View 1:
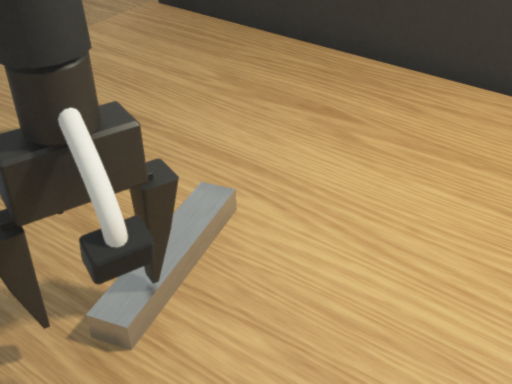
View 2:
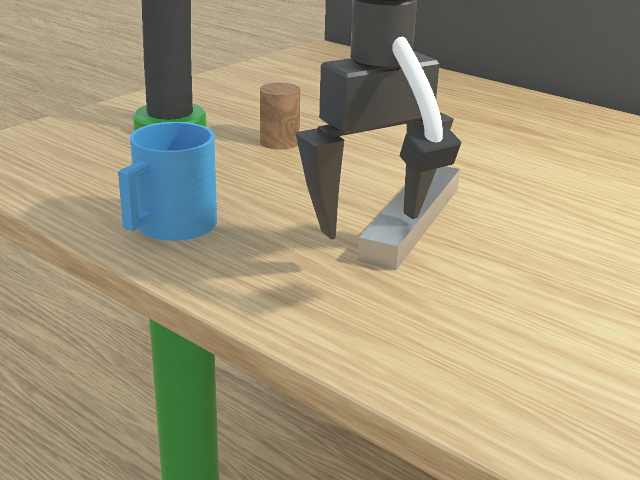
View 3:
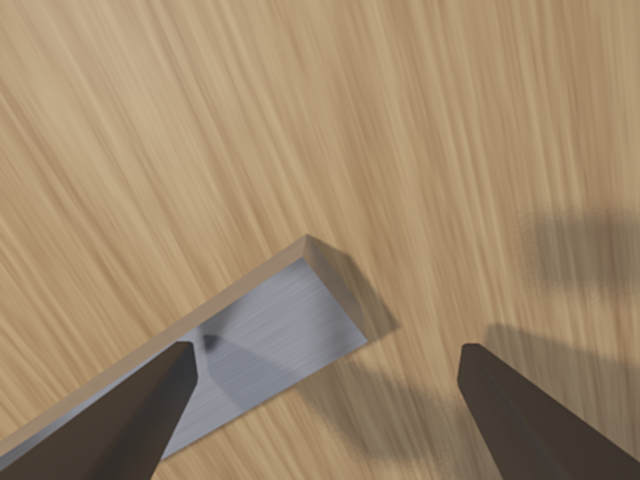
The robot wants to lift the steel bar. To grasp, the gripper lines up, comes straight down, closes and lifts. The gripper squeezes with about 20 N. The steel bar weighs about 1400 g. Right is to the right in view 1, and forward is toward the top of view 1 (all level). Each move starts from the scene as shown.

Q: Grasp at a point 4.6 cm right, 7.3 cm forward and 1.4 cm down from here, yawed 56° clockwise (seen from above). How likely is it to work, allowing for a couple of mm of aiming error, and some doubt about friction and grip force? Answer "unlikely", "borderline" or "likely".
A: borderline

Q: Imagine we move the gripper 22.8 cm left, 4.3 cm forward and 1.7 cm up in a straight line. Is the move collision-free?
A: No

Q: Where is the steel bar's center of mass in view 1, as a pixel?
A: (170, 255)

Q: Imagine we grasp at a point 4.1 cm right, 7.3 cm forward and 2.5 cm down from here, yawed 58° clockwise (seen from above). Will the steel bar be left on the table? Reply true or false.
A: false

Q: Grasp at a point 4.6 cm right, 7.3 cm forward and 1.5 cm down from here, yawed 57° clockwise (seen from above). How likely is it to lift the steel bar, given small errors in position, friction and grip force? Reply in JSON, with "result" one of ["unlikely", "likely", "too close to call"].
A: {"result": "likely"}

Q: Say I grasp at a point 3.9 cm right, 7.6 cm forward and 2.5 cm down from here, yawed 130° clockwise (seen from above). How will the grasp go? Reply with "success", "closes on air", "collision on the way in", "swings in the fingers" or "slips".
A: collision on the way in
